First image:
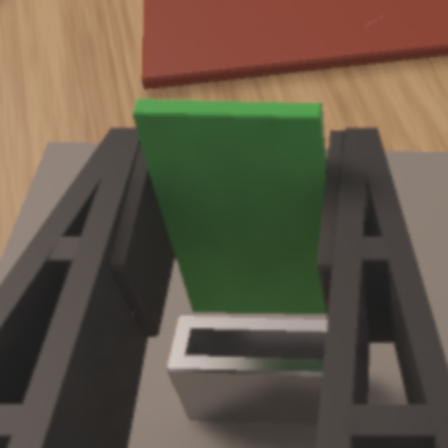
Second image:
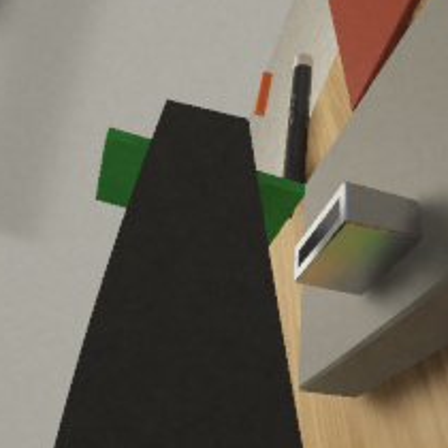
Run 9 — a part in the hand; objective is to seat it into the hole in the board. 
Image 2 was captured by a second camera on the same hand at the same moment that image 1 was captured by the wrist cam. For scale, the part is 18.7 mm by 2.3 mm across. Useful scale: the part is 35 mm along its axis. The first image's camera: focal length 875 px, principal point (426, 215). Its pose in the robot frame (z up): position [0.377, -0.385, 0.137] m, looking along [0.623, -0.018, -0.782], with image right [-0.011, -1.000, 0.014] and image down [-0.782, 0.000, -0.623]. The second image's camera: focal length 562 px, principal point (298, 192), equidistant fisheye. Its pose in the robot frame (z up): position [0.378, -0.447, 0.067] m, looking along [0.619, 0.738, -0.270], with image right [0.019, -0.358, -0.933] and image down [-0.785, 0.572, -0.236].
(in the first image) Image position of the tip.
(266, 307)
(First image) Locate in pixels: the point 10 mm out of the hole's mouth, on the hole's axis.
(253, 303)
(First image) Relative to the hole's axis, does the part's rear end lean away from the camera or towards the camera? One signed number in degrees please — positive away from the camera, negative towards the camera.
1
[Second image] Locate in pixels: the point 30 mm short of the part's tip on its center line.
(129, 173)
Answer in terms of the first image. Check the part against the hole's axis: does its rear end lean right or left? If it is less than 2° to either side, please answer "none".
none
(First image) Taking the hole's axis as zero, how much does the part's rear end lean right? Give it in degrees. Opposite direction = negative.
1
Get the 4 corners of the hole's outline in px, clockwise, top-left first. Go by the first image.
(190, 327), (341, 331), (338, 360), (183, 356)
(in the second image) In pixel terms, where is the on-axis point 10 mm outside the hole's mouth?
(267, 223)
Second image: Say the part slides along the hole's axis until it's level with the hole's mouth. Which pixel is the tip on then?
(319, 225)
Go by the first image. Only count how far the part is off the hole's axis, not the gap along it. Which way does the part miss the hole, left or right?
right
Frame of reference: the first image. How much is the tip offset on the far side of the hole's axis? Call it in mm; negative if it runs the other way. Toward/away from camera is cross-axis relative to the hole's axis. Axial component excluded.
1.2
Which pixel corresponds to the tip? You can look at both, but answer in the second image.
(286, 217)
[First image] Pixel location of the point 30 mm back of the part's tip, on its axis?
(235, 145)
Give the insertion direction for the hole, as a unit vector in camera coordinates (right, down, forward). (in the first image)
[-0.01, 0.62, 0.78]
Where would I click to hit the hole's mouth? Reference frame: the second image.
(317, 235)
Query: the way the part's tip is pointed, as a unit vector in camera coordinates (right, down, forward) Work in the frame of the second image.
[0.93, 0.27, 0.26]
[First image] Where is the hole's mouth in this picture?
(263, 343)
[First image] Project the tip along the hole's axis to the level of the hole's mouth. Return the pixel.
(272, 333)
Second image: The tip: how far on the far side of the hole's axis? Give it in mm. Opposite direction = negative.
0.1
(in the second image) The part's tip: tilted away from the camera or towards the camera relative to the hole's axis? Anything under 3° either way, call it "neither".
neither
